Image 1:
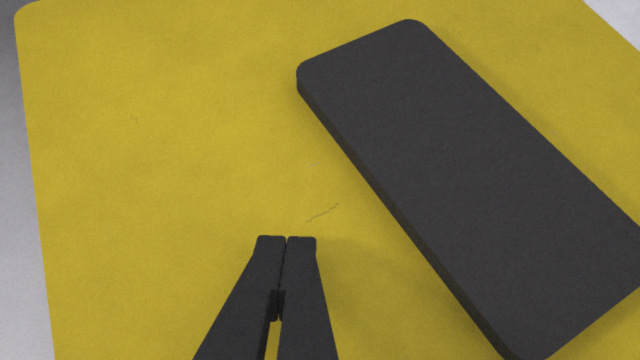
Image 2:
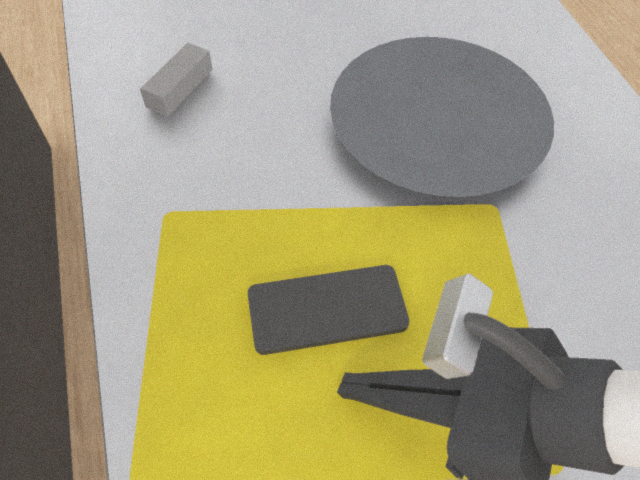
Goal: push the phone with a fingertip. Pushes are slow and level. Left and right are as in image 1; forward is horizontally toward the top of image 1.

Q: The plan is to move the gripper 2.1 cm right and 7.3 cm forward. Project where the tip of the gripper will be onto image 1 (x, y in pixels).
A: (342, 94)

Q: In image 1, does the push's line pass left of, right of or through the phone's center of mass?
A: Left of it

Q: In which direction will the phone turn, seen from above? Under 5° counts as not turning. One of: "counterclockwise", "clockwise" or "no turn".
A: clockwise

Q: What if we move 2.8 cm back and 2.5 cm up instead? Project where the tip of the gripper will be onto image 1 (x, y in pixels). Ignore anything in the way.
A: (278, 313)

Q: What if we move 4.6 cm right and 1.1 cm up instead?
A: (425, 238)

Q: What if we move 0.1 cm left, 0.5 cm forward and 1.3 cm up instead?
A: (284, 220)
